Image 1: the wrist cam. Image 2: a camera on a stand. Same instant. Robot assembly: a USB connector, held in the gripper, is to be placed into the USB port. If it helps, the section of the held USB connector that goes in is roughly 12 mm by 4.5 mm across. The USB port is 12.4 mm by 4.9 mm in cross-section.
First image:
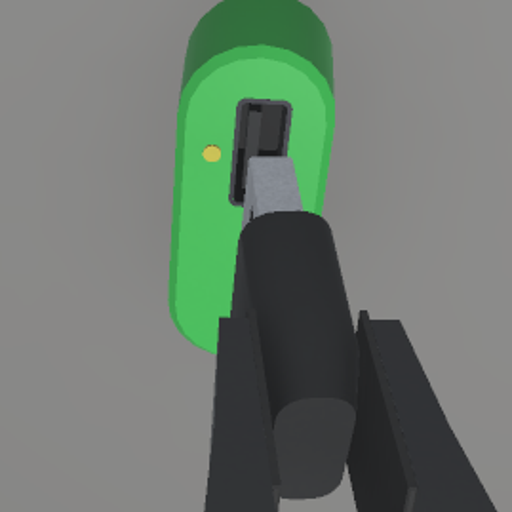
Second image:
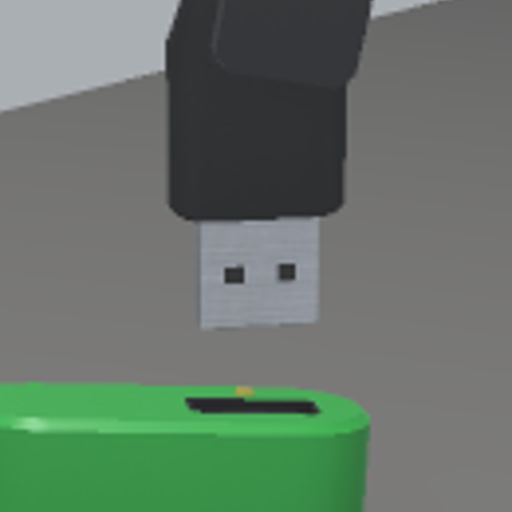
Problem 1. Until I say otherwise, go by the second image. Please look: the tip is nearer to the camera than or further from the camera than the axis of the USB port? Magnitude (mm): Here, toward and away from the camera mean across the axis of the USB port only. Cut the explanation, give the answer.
nearer, 1 mm

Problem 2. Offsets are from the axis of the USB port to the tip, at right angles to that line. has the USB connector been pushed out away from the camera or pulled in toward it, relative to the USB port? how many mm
pulled in toward the camera, 1 mm

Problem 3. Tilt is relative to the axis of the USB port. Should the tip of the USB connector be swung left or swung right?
It should be swung left.

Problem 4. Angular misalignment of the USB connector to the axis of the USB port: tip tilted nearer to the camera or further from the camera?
further

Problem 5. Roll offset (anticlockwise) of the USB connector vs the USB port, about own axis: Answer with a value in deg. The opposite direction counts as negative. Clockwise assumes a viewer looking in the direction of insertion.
0
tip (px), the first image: (264, 203)
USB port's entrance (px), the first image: (259, 155)
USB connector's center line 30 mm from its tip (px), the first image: (302, 409)
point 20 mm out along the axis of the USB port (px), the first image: (255, 259)
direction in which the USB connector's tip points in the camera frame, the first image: [-0.03, -0.75, 0.66]
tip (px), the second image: (256, 319)
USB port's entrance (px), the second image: (252, 406)
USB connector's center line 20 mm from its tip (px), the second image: (256, 130)
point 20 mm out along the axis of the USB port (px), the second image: (264, 213)
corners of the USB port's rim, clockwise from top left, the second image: (188, 399), (307, 401), (316, 413), (195, 411)
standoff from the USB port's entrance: 9 mm
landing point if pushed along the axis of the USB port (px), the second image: (250, 408)
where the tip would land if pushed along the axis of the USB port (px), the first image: (266, 158)

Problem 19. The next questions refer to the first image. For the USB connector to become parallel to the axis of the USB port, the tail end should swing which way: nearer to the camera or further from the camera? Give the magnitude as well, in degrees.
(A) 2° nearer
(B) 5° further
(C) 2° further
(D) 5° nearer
D
